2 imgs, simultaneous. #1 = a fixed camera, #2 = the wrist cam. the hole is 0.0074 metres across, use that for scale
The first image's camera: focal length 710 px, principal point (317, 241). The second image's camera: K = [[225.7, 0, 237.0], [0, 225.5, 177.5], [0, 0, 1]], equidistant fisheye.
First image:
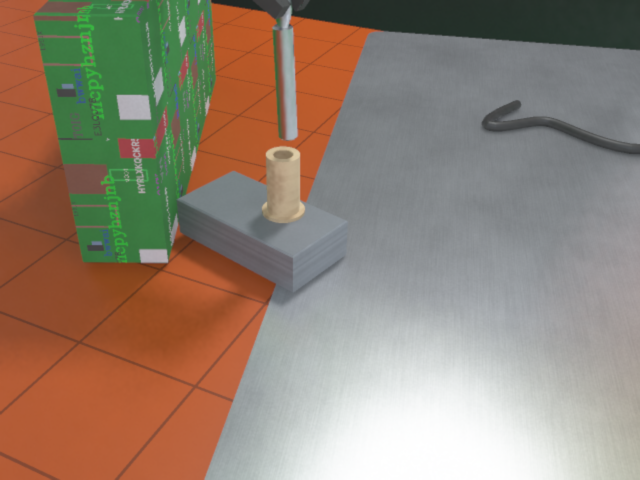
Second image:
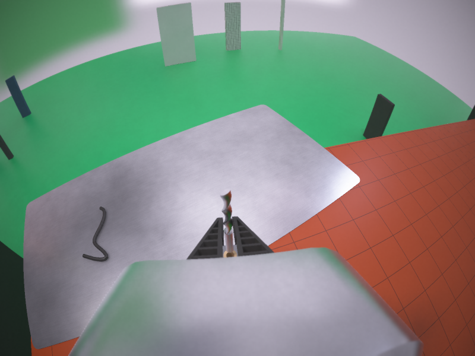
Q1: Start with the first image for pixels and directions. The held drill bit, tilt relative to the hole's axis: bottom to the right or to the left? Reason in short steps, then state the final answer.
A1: Bottom at (288, 137)
30 mm back along its center line: (284, 55)
If it were straight, that would be at (287, 56)
The difference has a component of 3.8 px to the left
At about 2.97 px/mm, that's 3.8 / 2.97 = 1.3 mm
Its back end leans asin(1.3 / 30) = 2° that way, so its bottom points to the right
Final answer: Right
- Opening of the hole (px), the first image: (283, 154)
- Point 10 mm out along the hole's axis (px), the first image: (282, 129)
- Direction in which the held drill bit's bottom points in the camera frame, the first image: [0.02, 0.84, 0.54]
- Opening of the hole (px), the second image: (230, 255)
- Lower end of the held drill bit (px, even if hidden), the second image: (229, 249)
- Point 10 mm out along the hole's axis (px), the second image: (229, 251)
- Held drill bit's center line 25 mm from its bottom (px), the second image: (228, 238)
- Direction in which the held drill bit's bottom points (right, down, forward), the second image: [0.00, 0.64, 0.77]
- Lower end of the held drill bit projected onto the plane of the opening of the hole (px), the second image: (230, 252)
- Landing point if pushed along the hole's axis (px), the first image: (288, 156)
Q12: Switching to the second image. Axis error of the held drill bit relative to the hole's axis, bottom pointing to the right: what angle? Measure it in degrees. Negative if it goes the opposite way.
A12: 0
